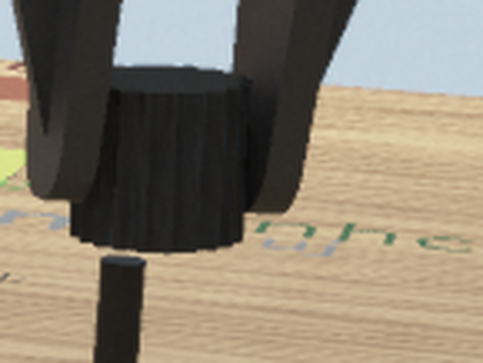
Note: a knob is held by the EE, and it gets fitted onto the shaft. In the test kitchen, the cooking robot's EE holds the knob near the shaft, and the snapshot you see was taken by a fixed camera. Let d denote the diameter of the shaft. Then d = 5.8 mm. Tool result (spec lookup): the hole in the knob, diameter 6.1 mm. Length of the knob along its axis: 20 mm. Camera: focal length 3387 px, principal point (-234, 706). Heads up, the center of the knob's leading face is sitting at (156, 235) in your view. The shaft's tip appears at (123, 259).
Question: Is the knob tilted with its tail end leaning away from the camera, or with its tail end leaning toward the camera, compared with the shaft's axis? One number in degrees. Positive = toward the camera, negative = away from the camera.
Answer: 1.0
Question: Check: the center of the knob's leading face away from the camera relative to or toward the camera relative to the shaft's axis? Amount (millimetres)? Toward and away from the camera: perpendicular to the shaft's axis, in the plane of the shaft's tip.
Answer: 2.1 mm away
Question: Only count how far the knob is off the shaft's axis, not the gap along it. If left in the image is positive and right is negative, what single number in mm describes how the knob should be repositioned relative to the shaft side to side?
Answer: +3.9 mm
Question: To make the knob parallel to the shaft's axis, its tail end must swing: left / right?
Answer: Right
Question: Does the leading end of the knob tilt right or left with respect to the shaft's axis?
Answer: Right
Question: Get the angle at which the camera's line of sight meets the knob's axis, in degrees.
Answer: 77.9
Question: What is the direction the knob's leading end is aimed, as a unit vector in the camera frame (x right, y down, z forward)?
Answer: [-0.01, 0.94, 0.34]
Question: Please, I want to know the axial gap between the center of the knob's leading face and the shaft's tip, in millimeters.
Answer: 3.0
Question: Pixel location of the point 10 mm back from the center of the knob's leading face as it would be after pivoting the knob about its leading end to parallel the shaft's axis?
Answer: (162, 156)
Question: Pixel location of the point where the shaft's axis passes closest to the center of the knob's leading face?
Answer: (125, 236)
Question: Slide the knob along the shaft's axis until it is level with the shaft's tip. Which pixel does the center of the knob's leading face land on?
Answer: (154, 258)
